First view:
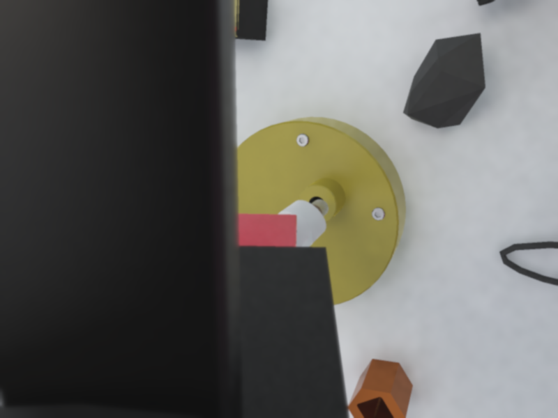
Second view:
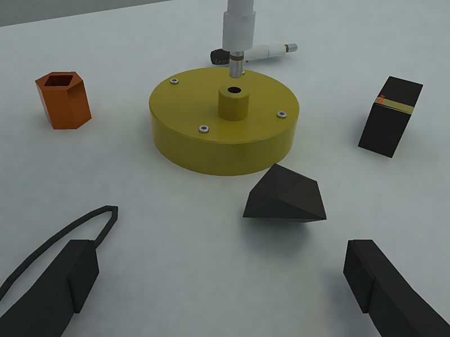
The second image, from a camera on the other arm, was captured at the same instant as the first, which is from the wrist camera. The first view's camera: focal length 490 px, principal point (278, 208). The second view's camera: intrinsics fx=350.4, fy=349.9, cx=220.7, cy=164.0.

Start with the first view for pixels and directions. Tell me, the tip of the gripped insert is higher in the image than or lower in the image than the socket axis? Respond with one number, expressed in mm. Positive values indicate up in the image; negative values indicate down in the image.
+2
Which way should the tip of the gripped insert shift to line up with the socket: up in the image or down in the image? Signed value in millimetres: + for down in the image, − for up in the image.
+2
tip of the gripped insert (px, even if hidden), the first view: (320, 207)
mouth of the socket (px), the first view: (316, 204)
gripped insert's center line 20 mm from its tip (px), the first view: (303, 222)
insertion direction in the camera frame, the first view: [0.37, -0.25, 0.89]
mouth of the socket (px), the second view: (234, 89)
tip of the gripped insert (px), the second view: (235, 75)
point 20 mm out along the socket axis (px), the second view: (237, 51)
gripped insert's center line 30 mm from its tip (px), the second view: (240, 9)
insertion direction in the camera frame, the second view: [-0.04, 0.77, 0.64]
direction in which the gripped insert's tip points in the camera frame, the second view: [-0.04, 0.77, 0.64]
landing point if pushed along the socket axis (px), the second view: (234, 94)
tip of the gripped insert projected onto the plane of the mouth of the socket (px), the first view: (328, 200)
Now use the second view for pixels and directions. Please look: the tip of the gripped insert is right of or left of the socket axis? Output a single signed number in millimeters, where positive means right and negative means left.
0
